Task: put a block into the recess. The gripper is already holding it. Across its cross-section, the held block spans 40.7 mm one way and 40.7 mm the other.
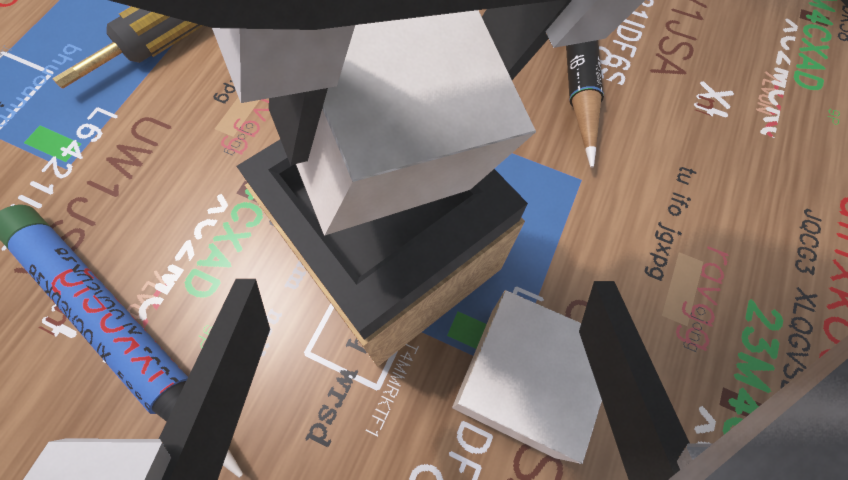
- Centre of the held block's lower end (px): (371, 138)
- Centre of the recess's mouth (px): (374, 180)
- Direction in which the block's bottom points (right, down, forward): [-0.34, 0.28, 0.90]
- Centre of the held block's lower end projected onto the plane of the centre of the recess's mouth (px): (379, 186)
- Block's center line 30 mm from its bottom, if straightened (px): (356, 48)
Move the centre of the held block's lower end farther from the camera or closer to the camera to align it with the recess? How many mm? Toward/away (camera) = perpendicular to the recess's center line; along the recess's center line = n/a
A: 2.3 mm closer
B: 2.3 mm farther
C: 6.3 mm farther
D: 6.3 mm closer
B
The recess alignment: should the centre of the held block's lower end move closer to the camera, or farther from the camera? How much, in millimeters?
Farther, 2.3 mm
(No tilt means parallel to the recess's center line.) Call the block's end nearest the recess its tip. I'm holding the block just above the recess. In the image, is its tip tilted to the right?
No
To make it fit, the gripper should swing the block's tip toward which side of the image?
Right
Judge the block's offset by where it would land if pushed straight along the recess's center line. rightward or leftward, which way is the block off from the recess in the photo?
rightward
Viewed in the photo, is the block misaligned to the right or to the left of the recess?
Right
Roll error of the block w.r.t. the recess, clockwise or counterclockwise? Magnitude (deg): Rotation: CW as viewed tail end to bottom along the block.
Clockwise, 13°
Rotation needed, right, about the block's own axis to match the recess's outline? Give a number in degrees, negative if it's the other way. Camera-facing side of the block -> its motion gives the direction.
13
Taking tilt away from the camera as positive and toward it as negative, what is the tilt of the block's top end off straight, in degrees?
-9°
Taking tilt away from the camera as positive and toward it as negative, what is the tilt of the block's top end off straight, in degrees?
-9°
